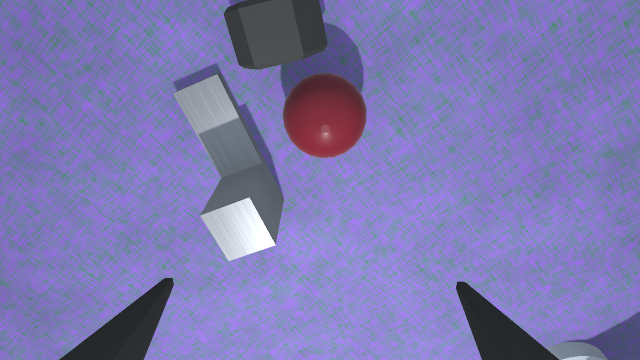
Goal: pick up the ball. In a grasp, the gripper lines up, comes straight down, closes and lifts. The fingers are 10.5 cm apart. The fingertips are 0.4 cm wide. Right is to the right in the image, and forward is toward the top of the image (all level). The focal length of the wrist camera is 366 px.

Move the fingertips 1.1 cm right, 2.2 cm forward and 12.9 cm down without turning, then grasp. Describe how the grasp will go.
It's held firmly, and lifts cleanly.
